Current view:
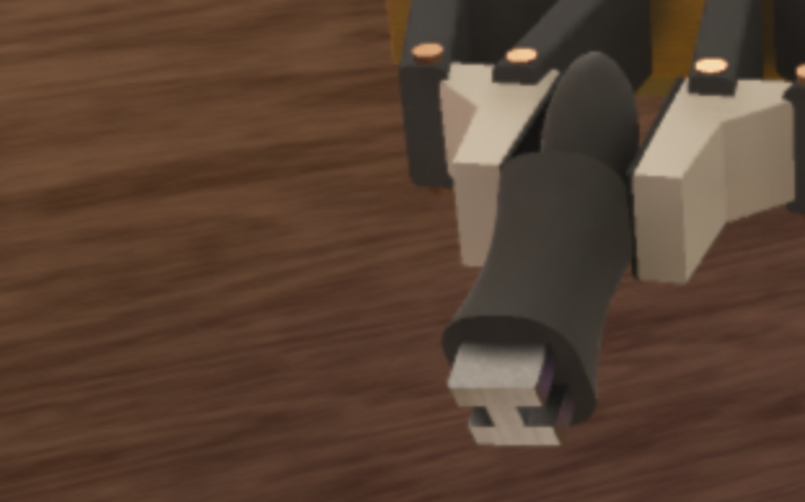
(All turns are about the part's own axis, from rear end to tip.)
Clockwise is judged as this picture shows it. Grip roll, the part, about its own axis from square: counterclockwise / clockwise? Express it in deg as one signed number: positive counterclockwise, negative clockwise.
+8
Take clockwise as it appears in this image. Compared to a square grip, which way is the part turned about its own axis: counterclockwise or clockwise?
Counterclockwise
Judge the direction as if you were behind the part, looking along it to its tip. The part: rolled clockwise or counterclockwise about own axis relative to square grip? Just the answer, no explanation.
Clockwise
